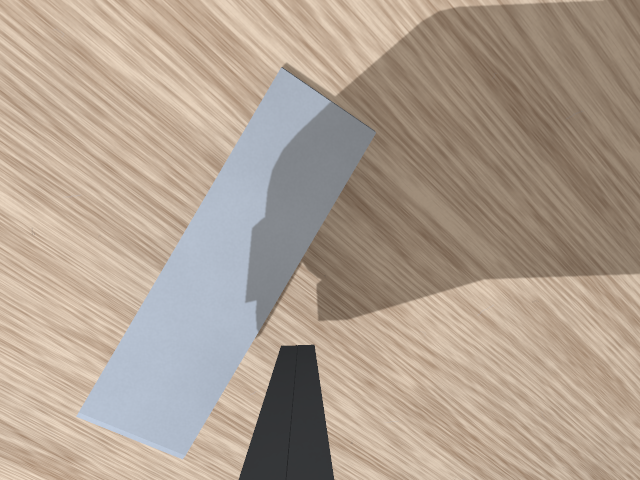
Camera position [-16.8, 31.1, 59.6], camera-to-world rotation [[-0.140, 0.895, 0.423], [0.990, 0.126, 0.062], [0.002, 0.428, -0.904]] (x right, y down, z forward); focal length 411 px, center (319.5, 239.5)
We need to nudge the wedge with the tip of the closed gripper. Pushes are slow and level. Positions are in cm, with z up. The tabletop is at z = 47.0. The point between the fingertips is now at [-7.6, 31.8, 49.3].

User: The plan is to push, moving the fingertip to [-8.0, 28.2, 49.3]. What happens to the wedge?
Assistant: It slides, and turns clockwise by about 20° (seen from above).

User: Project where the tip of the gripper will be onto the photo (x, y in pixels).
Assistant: [189, 340]

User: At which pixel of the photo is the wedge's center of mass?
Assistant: [212, 293]

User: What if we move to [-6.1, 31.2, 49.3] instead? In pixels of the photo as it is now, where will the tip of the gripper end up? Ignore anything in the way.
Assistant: [276, 392]

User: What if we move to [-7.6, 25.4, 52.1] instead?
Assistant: [41, 412]
